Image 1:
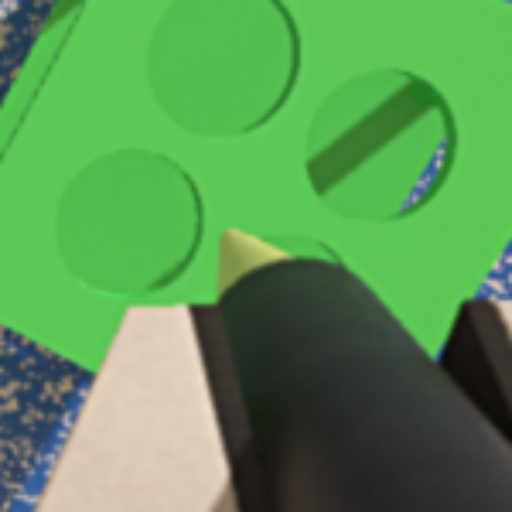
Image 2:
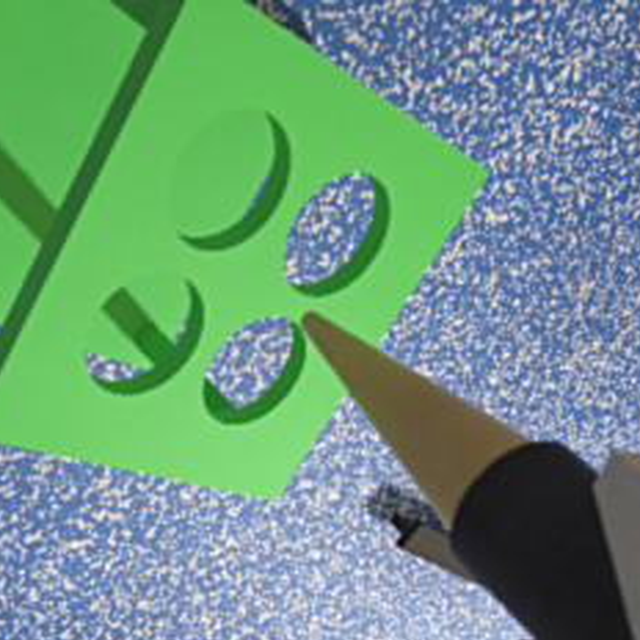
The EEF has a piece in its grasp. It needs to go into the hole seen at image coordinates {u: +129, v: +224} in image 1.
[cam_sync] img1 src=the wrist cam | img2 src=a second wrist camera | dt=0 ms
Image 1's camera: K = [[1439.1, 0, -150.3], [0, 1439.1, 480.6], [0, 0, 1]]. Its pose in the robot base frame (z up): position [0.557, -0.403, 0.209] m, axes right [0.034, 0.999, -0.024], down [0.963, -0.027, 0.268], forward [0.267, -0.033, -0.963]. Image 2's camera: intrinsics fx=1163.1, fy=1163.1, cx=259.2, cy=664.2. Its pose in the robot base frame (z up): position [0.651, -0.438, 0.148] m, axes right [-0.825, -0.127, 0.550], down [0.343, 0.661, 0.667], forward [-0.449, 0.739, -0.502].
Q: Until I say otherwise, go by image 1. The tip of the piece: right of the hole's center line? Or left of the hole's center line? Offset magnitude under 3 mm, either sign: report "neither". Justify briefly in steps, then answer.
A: Tip at (230, 240), hole at (129, 224)
Gap along the axis ≈ 18.1 mm
Pushed straight in, it lands at (194, 223)
Its miss has a component of 65.0 px right
Scale that way ≈ 8.75 px/mm
Offset = 65.0 / 8.75 = 7.4 mm
Final answer: right
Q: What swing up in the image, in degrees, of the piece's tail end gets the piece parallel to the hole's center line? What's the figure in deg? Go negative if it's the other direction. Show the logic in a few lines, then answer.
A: Tip at (230, 240)
50 mm back along its center line: (321, 394)
If it were straight, that would be at (397, 317)
The difference has a component of 78.5 px down in the image
At about 14.19 px/mm, that's 78.5 / 14.19 = 5.5 mm
Its tail end leans asin(5.5 / 50) = 6° that way, so its tip points up in the image
Final answer: 6
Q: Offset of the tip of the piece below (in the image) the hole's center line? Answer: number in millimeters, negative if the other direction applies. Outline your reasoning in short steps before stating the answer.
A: Tip at (230, 240), hole at (129, 224)
Gap along the axis ≈ 18.1 mm
Pushed straight in, it lands at (194, 223)
Its miss has a component of 1.5 px up in the image
Scale that way ≈ 8.83 px/mm
Offset = 1.5 / 8.83 = 0.2 mm
Final answer: -0.2
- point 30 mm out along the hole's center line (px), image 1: (180, 255)
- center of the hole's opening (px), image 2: (230, 182)
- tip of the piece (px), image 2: (309, 320)
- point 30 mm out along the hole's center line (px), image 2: (387, 316)
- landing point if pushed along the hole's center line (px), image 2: (223, 242)
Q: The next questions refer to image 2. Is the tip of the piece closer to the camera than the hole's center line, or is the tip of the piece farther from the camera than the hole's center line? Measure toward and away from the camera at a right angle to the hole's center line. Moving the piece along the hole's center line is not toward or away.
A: farther
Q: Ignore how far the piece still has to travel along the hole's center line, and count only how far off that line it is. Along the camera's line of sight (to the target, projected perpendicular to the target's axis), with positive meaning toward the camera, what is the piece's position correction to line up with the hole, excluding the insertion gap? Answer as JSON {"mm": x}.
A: {"mm": 4.8}
